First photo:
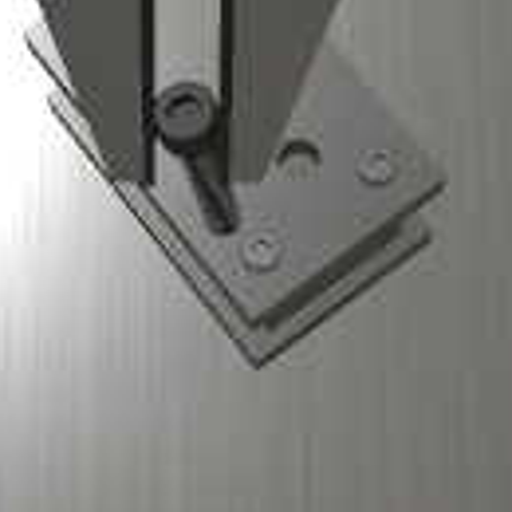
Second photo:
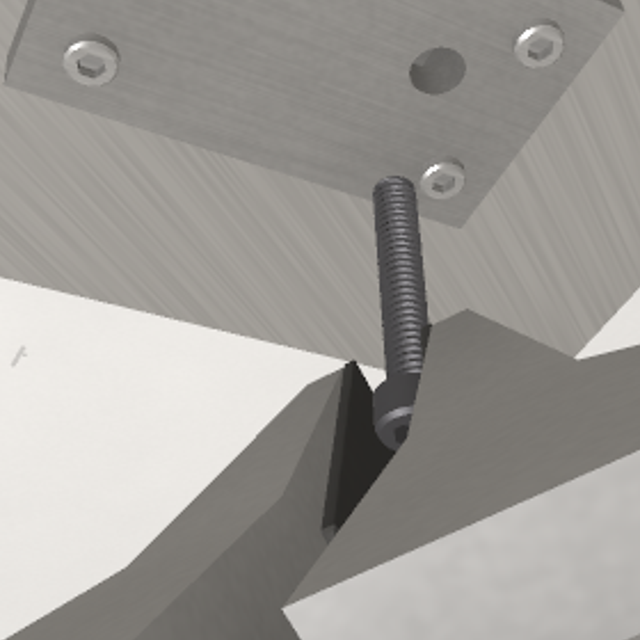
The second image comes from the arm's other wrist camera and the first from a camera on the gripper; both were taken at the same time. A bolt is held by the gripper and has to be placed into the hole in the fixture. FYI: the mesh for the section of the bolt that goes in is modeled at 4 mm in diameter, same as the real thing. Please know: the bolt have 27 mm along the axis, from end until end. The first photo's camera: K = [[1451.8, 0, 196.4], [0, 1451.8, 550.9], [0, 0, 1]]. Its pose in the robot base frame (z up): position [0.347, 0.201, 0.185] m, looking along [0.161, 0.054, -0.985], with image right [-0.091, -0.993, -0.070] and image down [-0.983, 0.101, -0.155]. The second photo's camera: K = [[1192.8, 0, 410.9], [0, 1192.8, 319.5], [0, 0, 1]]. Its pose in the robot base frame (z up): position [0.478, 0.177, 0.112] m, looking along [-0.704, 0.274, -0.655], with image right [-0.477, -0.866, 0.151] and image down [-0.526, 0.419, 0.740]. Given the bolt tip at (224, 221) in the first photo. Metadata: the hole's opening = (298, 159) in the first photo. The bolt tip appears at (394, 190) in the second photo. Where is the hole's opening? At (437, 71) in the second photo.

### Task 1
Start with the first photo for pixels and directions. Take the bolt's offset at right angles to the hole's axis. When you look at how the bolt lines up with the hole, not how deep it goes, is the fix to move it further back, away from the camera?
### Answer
Yes
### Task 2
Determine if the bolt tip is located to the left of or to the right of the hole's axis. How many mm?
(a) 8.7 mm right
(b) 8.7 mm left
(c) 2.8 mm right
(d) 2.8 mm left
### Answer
b
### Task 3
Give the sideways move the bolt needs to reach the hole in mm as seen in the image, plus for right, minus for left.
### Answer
+8.7 mm
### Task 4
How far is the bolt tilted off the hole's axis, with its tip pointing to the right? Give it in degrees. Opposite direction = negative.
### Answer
5
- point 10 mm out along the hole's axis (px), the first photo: (298, 120)
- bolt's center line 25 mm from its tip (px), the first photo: (187, 119)
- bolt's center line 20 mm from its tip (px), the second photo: (409, 363)
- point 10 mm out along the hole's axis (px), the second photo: (458, 146)
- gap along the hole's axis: 2.7 mm
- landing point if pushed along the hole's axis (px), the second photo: (389, 170)
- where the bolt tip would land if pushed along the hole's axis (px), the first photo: (225, 230)
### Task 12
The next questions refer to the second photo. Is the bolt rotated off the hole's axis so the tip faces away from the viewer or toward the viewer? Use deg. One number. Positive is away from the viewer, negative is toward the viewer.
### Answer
-1
